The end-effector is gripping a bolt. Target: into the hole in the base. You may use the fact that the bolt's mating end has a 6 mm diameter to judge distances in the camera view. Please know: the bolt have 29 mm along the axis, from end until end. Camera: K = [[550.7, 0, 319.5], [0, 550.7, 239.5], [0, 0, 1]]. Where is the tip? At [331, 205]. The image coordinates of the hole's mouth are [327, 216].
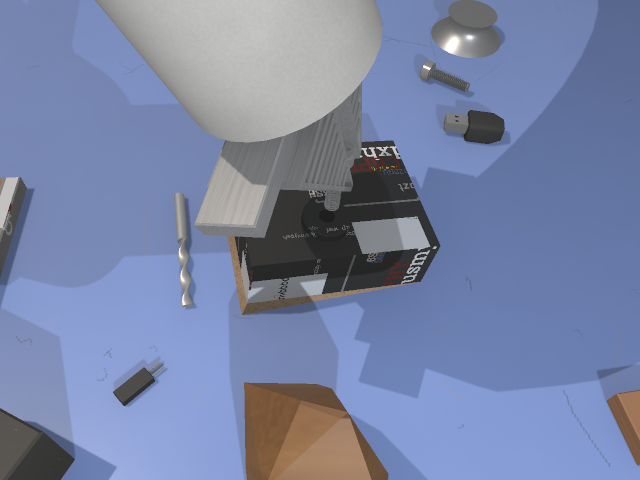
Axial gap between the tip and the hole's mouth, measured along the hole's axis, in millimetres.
6.7 mm

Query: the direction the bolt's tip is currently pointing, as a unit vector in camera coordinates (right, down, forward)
[-0.07, 0.62, 0.78]

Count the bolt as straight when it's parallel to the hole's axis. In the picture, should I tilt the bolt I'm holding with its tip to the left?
Yes

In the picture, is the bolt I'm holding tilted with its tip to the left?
No

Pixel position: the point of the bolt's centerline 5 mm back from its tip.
[332, 196]

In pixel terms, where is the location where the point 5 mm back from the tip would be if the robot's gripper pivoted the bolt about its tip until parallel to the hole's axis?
[334, 197]

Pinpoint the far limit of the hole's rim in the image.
[328, 210]

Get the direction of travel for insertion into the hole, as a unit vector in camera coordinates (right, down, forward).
[-0.16, 0.60, 0.78]

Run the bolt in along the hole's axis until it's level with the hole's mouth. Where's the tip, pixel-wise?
[328, 216]

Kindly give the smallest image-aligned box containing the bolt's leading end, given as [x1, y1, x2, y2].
[324, 200, 339, 211]

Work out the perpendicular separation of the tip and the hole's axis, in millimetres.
0.7
